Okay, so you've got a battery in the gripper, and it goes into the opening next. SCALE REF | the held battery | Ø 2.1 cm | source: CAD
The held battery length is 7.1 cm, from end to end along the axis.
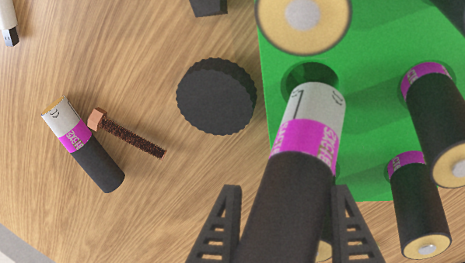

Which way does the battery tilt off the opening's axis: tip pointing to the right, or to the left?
right
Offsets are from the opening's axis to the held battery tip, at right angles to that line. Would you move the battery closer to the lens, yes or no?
Yes
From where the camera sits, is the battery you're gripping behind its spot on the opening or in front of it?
Behind
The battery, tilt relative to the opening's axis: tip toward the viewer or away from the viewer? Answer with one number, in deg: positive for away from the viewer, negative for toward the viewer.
-10
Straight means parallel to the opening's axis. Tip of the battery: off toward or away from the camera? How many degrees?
Toward, 10°
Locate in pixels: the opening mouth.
(312, 88)
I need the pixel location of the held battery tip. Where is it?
(317, 102)
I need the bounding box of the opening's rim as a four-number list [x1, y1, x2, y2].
[285, 64, 339, 110]
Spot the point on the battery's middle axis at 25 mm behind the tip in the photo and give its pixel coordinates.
(304, 155)
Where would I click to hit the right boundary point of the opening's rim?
(339, 89)
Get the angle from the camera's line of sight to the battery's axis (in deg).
45
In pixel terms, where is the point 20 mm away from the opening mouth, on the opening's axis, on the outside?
(310, 119)
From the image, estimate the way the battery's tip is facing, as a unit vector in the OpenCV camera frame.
[0.24, -0.64, 0.73]
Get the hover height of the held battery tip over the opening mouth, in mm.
8.7
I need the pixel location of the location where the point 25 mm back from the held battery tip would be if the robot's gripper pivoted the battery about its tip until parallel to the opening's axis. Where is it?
(316, 147)
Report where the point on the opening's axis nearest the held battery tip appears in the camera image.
(311, 100)
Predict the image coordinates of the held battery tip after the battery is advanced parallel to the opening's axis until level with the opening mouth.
(318, 90)
